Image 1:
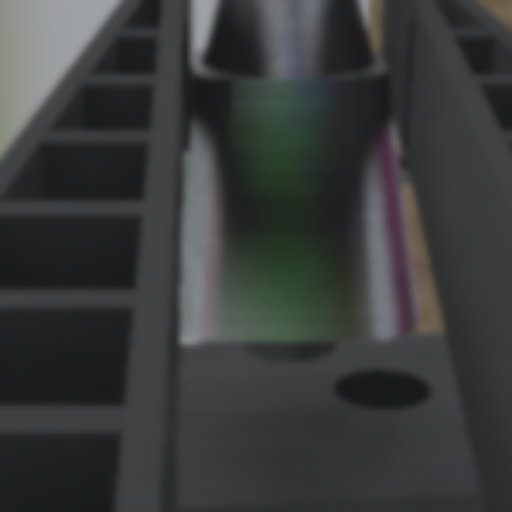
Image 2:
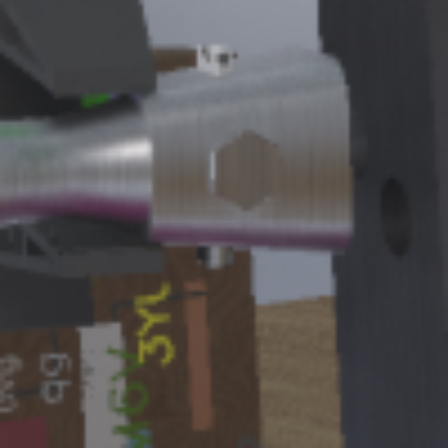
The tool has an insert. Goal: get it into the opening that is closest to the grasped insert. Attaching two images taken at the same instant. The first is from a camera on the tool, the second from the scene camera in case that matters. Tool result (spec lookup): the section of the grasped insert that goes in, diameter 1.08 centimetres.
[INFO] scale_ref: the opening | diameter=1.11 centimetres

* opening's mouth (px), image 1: (382, 389)
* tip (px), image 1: (289, 344)
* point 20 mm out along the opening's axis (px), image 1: (384, 219)
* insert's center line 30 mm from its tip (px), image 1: (288, 83)
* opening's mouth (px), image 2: (395, 217)
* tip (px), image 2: (353, 145)
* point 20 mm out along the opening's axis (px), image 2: (260, 228)
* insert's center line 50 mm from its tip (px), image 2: (8, 171)
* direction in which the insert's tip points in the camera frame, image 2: [0.97, -0.05, 0.22]
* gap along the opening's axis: 6 mm
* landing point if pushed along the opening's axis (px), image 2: (391, 142)
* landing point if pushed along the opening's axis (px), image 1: (289, 392)
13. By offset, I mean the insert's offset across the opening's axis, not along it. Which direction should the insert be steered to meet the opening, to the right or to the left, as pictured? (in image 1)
It should be steered to the right.
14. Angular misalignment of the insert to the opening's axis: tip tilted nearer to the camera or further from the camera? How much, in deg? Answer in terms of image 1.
0.0 degrees
